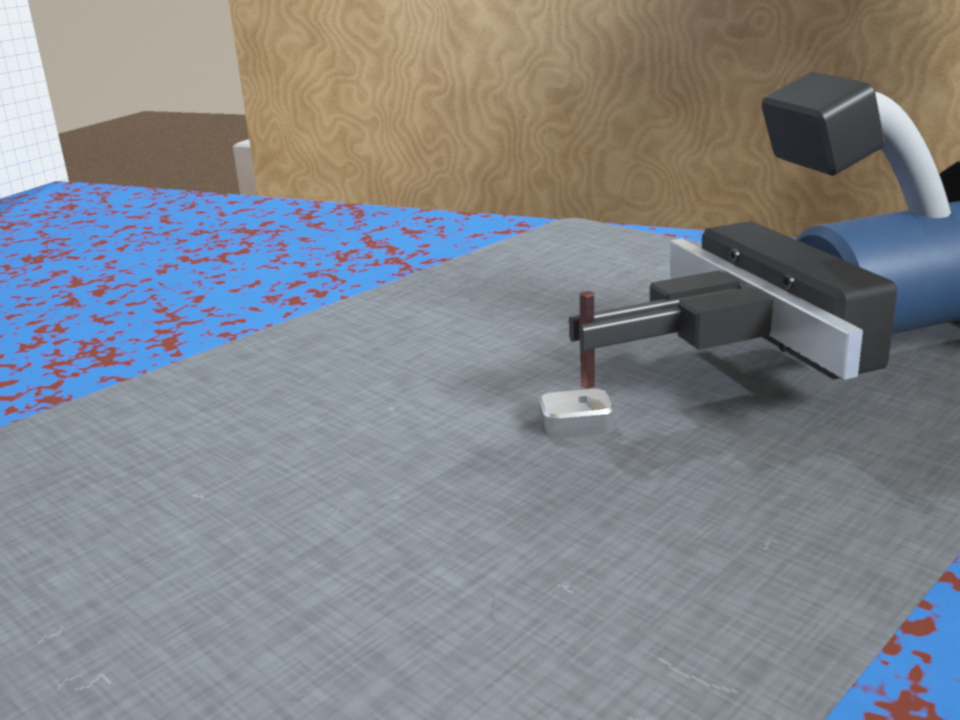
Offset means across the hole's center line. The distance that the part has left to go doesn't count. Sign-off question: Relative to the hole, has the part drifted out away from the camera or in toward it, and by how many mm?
Out away from the camera, 2 mm

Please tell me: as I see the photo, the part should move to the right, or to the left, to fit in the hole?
To the left

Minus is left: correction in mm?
-1 mm
